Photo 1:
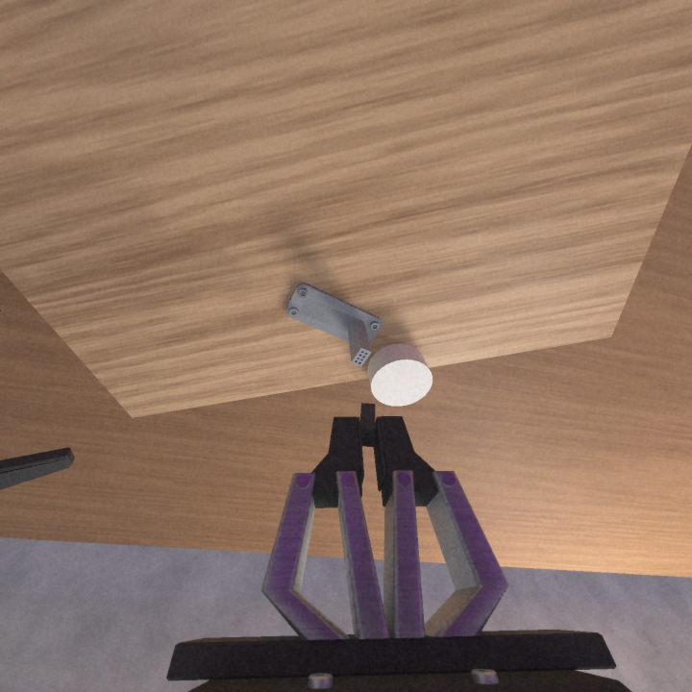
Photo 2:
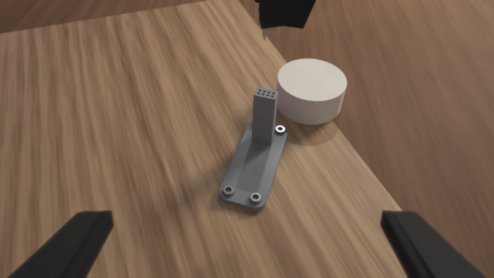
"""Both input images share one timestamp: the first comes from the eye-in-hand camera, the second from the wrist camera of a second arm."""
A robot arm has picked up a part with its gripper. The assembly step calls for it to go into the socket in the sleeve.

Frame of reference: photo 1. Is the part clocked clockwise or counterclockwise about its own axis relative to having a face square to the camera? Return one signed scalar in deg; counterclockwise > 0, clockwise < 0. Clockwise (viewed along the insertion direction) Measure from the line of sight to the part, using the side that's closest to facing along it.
-3
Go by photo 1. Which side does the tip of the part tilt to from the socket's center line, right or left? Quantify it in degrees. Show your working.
Tip at [367, 401]
20 mm back along its center line: [367, 433]
If it were straight, that would be at [373, 436]
The difference has a component of 5.5 px left
At about 2.41 px/mm, that's 5.5 / 2.41 = 2.3 mm
Its back end leans asin(2.3 / 20) = 7° that way, so its tip points right
Answer: right, 7°
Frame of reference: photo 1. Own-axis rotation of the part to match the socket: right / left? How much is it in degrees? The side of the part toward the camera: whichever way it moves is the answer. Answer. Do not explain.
right, 27°
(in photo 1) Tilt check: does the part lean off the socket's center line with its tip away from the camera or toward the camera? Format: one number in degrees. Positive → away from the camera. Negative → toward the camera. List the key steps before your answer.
If it were straight, the part would be seen about 46° from end-on
It's seen about 41° from end-on
Its back end leans 46 - 41 = 5° toward the camera, so its tip points away from the camera
Answer: 5
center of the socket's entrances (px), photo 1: [361, 357]
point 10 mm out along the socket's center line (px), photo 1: [363, 368]
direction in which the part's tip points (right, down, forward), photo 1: [0.10, -0.49, 0.87]
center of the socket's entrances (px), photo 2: [265, 93]
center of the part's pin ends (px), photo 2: [271, 36]
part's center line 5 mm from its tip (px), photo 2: [272, 27]
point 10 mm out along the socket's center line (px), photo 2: [267, 78]
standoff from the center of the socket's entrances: 34.6 mm
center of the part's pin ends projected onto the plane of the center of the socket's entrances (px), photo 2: [267, 93]
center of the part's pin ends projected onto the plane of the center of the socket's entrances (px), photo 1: [360, 358]
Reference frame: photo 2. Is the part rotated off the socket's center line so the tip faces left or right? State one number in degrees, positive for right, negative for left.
2
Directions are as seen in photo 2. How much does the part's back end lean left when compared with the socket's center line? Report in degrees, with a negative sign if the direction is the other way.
2
